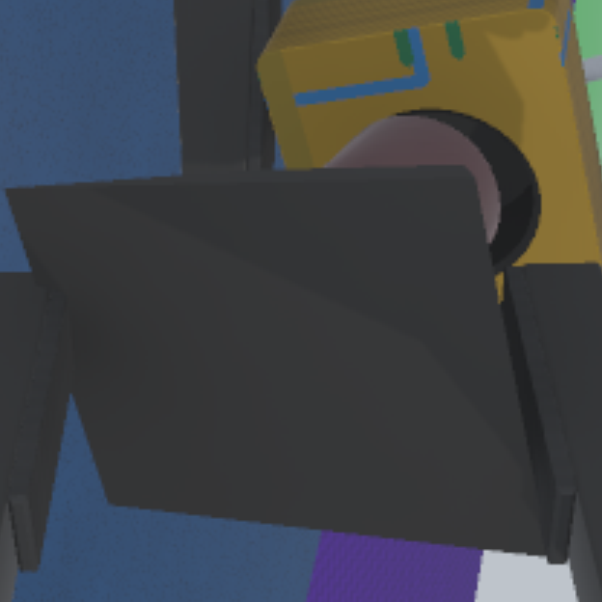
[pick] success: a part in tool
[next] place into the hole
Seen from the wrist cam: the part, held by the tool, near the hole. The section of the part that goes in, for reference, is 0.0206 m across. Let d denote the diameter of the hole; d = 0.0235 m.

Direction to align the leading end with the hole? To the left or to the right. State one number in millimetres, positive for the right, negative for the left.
2.0

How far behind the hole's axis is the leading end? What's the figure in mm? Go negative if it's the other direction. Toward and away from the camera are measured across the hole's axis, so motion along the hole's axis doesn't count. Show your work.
Leading end at (421,191), hole at (436,201)
Gap along the axis ≈ 2.9 mm
Pushed straight in, it lands at (425,179)
Its miss has a component of 18.3 px toward the viewer
Scale that way ≈ 7.04 px/mm
Offset = 18.3 / 7.04 = 2.6 mm
So: -2.6

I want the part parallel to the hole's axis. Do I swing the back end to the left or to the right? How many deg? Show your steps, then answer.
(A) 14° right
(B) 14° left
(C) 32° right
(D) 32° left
Leading end at (421,191)
30 mm back along its center line: (312,312)
If it were straight, that would be at (380,334)
The difference has a component of 71.5 px to the left
At about 9.66 px/mm, that's 71.5 / 9.66 = 7.4 mm
Its back end leans asin(7.4 / 30) = 14° that way, so its leading end points to the right
So: A
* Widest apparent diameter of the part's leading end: 162 px
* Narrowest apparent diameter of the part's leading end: 133 px
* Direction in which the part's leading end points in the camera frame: [0.46, -0.44, 0.77]
